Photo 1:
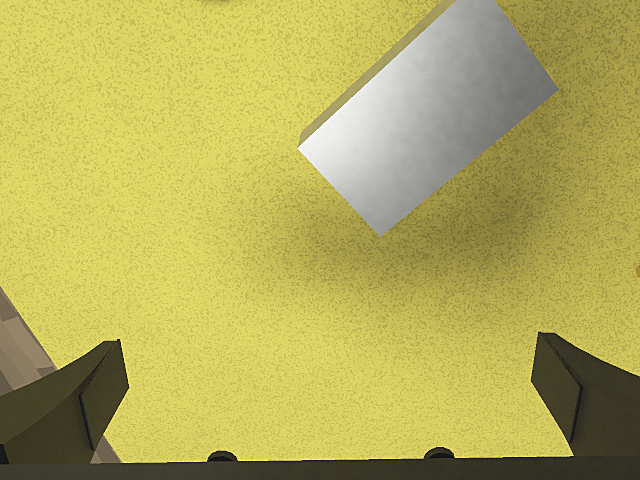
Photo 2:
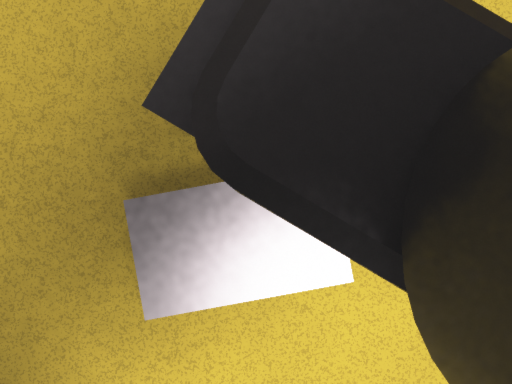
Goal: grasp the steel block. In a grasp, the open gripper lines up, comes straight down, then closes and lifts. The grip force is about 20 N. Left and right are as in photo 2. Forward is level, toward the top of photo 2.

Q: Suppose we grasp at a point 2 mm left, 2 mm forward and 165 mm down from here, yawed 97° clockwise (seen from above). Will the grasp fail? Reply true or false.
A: true
